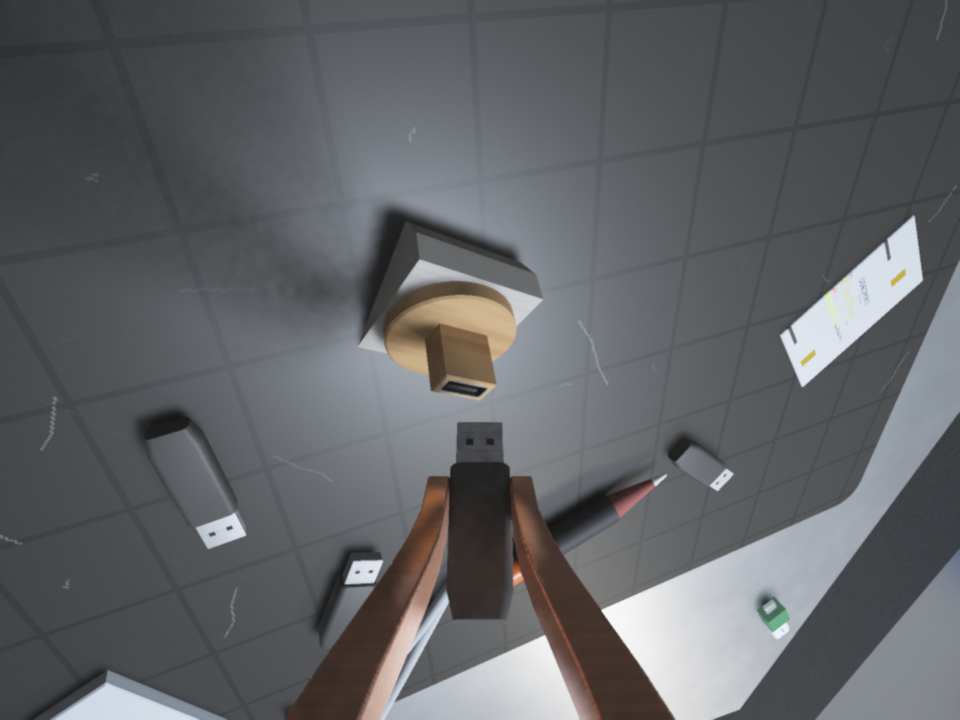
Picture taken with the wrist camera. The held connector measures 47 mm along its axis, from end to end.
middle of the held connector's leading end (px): [479, 425]
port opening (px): [464, 389]
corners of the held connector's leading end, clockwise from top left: [457, 421], [502, 421], [502, 429], [457, 429]
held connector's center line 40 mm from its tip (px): [479, 585]
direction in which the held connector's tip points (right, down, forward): [0.00, -0.83, 0.56]
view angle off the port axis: 60 deg
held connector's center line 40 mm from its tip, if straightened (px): [506, 584]
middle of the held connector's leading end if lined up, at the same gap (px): [470, 427]
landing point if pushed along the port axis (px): [473, 386]
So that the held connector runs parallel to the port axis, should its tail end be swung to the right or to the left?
right
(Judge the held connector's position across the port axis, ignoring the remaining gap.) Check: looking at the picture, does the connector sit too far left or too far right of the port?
Too far right
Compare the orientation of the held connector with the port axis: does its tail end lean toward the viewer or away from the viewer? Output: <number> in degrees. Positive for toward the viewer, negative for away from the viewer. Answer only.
1
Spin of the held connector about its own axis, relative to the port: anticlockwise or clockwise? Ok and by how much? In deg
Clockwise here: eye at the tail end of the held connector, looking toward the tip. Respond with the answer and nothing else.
anticlockwise, 33 deg
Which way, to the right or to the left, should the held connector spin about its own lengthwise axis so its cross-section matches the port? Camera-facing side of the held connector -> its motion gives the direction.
right
